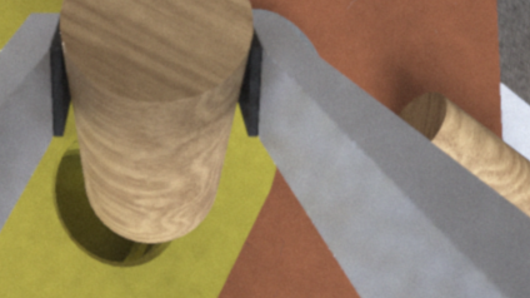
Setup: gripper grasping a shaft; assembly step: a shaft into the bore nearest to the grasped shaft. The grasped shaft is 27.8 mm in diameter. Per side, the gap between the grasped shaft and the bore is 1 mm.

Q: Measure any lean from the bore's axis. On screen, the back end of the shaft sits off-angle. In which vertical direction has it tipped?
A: Up

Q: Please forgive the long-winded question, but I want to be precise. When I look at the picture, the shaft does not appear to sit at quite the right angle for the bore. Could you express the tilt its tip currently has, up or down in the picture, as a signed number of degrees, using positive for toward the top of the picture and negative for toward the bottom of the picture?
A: -4°

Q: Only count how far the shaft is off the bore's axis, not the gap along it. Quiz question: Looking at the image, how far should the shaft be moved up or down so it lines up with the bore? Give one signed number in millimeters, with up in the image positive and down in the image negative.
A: +0.6 mm

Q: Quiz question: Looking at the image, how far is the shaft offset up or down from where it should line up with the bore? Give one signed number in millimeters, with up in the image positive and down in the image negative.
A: -0.6 mm

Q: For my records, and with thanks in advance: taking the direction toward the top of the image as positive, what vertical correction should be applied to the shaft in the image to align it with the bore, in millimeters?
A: +0.6 mm

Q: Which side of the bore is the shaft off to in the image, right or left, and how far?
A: Right, 0.7 mm

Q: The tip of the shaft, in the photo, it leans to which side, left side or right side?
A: right

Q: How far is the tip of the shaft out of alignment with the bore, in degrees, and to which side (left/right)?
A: 26 degrees, right

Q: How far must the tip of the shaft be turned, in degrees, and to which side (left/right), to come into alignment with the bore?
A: 26 degrees, left
